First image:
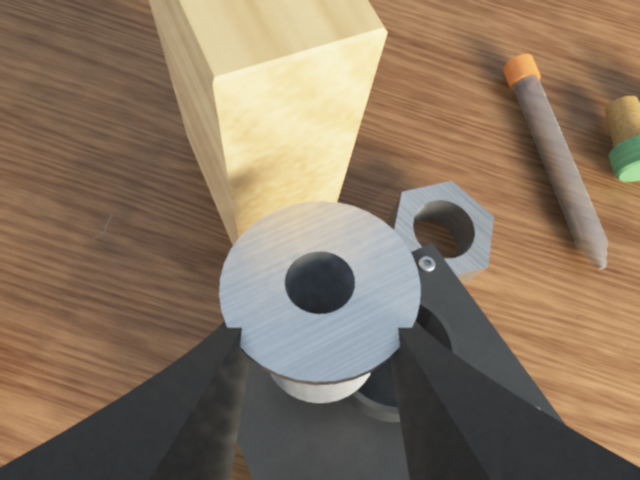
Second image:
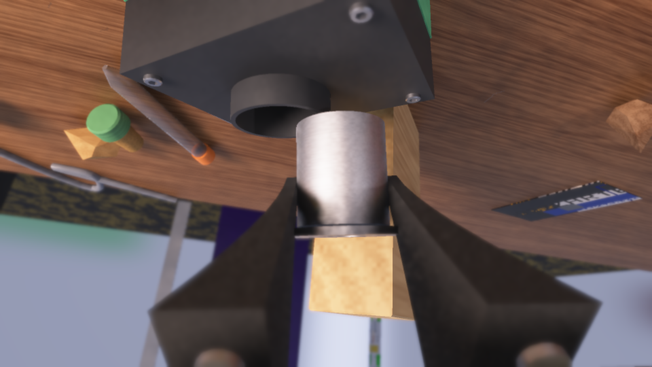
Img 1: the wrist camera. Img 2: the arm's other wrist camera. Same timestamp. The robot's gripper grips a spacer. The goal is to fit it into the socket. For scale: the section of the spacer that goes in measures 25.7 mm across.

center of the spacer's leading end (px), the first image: (320, 345)
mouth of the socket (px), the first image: (394, 348)
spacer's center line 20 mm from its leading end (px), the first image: (319, 309)
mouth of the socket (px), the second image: (281, 123)
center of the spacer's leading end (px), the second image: (340, 127)
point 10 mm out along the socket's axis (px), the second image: (281, 156)
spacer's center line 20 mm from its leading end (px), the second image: (342, 195)
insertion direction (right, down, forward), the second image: [-0.02, -0.98, 0.17]
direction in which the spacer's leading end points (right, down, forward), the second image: [-0.02, -0.98, 0.17]
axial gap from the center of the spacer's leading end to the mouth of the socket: 1.5 mm
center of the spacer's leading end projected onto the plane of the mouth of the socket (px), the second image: (340, 122)
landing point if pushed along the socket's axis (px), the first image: (320, 347)
